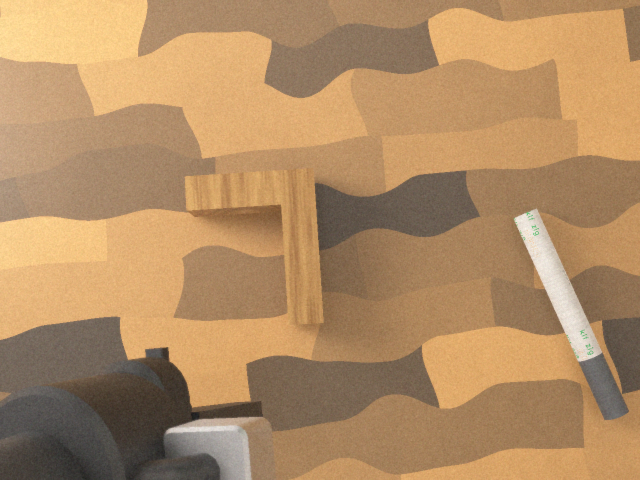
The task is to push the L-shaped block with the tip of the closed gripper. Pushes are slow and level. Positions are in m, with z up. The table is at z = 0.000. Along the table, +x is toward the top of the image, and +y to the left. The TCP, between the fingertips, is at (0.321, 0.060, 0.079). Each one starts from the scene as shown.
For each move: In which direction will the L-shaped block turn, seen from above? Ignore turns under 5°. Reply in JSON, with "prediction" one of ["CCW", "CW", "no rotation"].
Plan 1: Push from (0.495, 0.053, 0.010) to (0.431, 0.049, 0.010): {"prediction": "no rotation"}
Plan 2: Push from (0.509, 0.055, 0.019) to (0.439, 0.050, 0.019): {"prediction": "no rotation"}
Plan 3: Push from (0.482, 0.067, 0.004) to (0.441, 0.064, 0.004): {"prediction": "CCW"}
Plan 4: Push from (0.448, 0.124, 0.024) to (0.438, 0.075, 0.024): {"prediction": "no rotation"}
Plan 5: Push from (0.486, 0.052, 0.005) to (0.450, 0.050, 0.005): {"prediction": "no rotation"}
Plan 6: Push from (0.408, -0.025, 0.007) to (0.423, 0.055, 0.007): {"prediction": "CW"}
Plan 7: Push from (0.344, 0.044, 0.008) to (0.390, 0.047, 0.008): {"prediction": "no rotation"}
